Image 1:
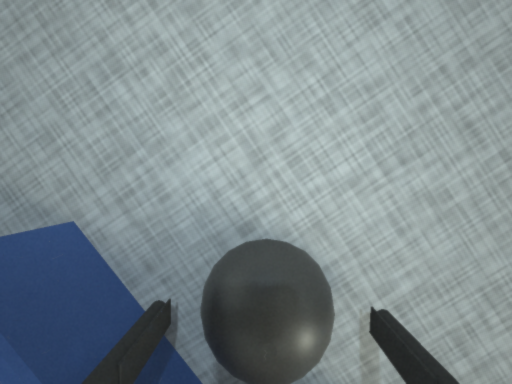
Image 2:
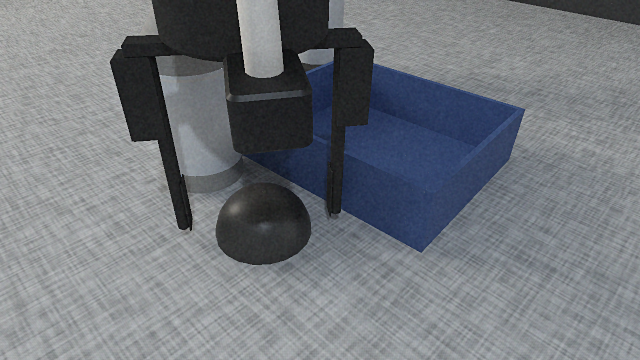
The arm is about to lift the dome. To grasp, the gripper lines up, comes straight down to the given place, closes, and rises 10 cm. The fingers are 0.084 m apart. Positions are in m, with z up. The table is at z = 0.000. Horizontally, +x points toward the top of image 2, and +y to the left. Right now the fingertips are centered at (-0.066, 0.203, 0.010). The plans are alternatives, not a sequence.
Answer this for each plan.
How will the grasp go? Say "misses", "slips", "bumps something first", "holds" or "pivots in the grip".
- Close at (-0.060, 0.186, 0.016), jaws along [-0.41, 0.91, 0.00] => bumps something first
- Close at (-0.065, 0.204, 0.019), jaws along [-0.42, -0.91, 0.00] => slips
